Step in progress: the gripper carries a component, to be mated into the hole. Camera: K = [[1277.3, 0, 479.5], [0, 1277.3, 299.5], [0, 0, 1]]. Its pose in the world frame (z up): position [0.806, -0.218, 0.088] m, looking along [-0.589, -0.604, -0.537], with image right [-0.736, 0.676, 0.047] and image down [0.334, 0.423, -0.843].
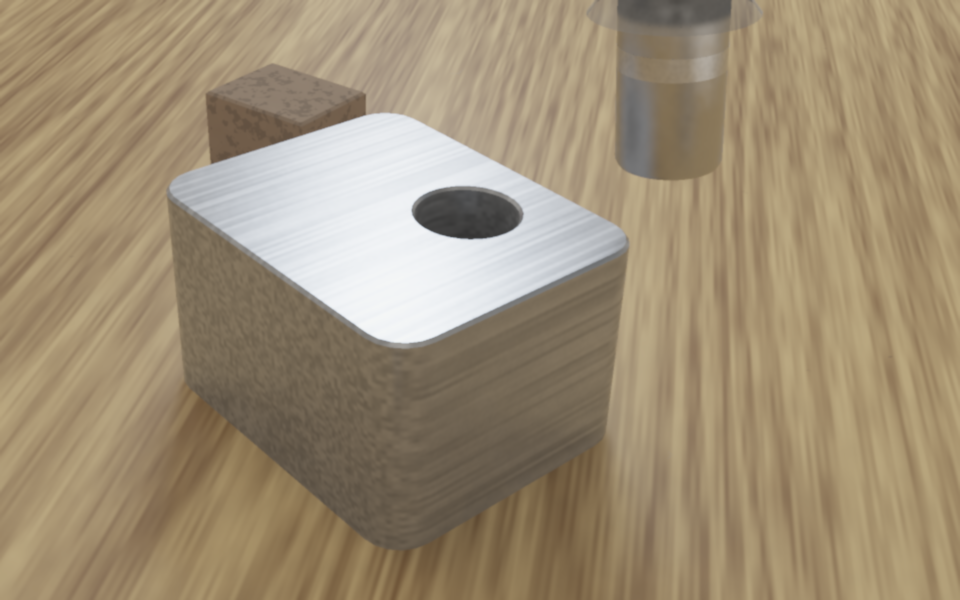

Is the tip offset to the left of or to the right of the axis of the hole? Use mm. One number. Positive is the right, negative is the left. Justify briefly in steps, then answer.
Tip at (668, 161), hole at (467, 211)
Gap along the axis ≈ 9.8 mm
Pushed straight in, it lands at (660, 215)
Its miss has a component of 192.5 px to the right
Scale that way ≈ 6.15 px/mm
Offset = 192.5 / 6.15 = 31.3 mm
Answer: 31.3
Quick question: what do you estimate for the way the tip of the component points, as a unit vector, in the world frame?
[0.00, 0.12, -0.99]
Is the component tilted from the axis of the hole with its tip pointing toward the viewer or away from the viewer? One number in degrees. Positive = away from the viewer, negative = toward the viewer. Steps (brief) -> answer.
If it were straight, the component would be seen about 64° from end-on
It's seen about 68° from end-on
Its upper end leans 68 - 64 = 4° away from the viewer, so its tip points toward the viewer
Answer: -4
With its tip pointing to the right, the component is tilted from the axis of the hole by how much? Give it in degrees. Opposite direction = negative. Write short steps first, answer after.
Tip at (668, 161)
20 mm back along its center line: (672, 38)
If it were straight, that would be at (684, 42)
The difference has a component of 11.7 px to the left
At about 6.63 px/mm, that's 11.7 / 6.63 = 1.8 mm
Its upper end leans asin(1.8 / 20) = 5° that way, so its tip points to the right
Answer: 5
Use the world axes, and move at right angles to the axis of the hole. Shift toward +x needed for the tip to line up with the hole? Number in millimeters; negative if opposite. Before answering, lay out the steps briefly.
Move to the right ≈ -31.3 mm, along [-0.66, 0.75, 0.00]
Move away from the viewer ≈ -4.8 mm, along [-0.75, -0.66, 0.00]
x: -31.3 × -0.66 + -4.8 × -0.75 = 24.3 mm
Answer: 24.3
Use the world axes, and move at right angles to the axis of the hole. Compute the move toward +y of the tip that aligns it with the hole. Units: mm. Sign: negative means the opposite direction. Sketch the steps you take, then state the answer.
Move to the right ≈ -31.3 mm, along [-0.66, 0.75, 0.00]
Move away from the viewer ≈ -4.8 mm, along [-0.75, -0.66, 0.00]
y: -31.3 × 0.75 + -4.8 × -0.66 = -20.3 mm
Answer: -20.3
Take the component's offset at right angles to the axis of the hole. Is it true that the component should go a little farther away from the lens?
No
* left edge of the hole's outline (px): (414, 206)
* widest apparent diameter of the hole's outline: 106 px
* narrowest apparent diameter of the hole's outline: 50 px
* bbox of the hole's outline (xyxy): [414, 187, 520, 238]
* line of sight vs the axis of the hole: 61°
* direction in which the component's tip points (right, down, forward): [0.03, 0.88, 0.47]
